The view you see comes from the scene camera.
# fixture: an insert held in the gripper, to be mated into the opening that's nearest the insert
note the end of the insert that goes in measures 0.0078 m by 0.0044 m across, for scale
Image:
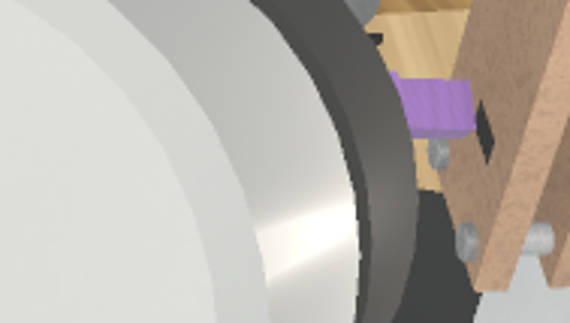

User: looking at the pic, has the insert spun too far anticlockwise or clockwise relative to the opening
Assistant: clockwise
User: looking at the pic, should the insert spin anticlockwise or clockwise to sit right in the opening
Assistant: anticlockwise
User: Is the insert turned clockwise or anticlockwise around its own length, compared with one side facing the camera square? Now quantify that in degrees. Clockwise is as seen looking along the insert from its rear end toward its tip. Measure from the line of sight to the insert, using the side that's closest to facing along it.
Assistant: anticlockwise, 19.9 degrees
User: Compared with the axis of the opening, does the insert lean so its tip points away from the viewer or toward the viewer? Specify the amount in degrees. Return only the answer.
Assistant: away, 12.3 degrees
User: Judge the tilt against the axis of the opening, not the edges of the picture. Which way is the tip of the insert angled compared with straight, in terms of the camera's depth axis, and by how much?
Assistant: Away from the camera, 12.3°
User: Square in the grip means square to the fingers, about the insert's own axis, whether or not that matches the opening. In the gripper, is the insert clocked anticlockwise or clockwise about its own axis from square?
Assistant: anticlockwise
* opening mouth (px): [484, 132]
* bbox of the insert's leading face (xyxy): [455, 80, 476, 139]
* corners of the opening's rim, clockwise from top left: [480, 98], [495, 141], [487, 166], [473, 123]
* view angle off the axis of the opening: 71.8 degrees
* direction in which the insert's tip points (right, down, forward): [0.96, 0.00, 0.29]
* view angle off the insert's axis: 60.0 degrees
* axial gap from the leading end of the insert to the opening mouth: 3 mm
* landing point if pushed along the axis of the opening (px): [486, 108]
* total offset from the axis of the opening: 4 mm
